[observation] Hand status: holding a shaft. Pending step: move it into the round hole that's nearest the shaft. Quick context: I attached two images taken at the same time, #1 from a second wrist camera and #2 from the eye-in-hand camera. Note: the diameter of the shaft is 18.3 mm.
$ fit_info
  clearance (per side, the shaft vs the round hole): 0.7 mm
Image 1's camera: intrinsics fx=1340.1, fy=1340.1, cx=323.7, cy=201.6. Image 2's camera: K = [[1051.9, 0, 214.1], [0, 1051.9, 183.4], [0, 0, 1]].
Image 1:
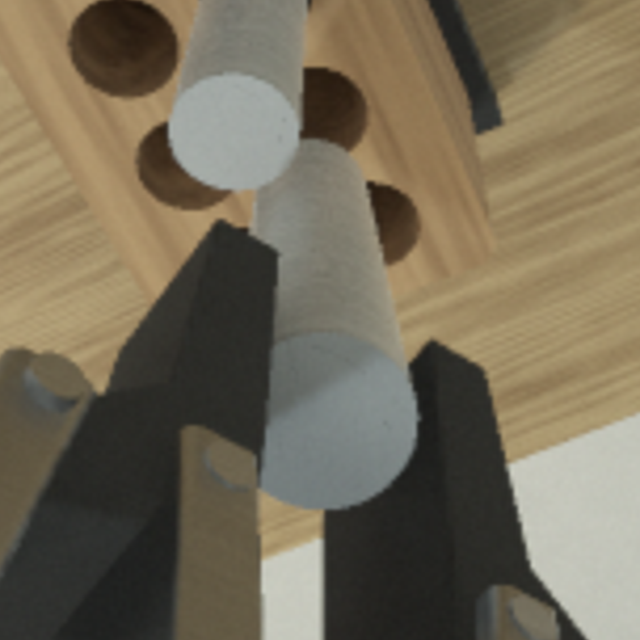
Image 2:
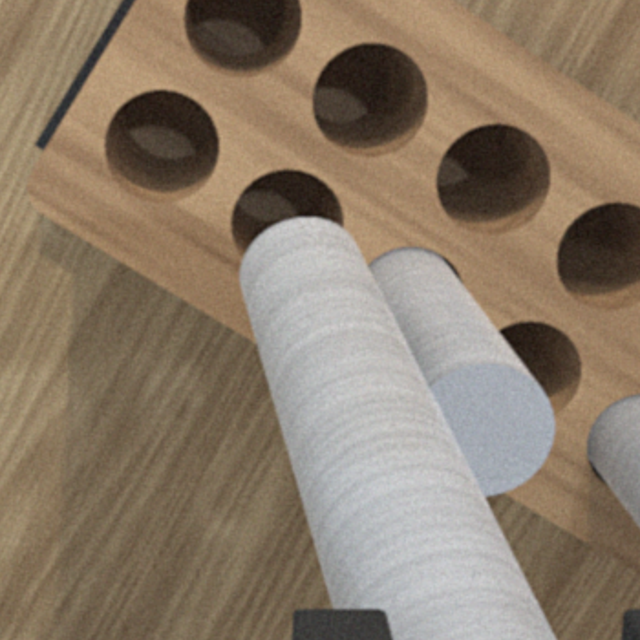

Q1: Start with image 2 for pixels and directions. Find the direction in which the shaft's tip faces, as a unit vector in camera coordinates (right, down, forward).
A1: [-0.13, -0.45, 0.88]
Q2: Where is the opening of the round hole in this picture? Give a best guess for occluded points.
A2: (287, 224)
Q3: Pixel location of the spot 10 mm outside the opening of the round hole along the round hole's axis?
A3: (291, 239)
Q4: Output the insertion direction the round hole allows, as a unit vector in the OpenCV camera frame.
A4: [0.00, -0.21, 0.98]
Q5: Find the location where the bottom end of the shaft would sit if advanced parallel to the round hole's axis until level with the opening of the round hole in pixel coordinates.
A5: (287, 224)
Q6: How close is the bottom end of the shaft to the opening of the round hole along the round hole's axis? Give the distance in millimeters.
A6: 28.3 mm
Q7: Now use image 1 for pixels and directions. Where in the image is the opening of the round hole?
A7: (314, 116)
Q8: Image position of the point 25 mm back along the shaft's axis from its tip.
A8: (313, 234)
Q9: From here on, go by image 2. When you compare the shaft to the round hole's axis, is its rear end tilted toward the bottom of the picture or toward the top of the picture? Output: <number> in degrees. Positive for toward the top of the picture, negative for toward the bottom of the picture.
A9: -15
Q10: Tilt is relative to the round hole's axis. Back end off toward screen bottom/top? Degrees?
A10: Toward screen bottom, 15°
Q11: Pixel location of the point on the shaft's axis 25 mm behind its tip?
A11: (341, 374)
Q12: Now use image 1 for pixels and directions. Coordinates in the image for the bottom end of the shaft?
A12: (311, 193)
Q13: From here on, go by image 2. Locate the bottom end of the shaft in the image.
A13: (300, 271)
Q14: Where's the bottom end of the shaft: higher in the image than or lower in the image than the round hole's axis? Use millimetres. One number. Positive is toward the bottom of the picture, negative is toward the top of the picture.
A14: -0.1
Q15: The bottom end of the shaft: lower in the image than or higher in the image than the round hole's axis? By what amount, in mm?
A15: 0.1 mm higher
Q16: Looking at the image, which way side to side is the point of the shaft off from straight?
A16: Left
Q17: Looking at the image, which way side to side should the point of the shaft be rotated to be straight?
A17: Right
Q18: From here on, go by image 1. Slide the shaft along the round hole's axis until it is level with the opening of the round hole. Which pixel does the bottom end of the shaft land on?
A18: (314, 116)
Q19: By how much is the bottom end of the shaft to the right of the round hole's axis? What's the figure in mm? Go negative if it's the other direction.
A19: -0.1
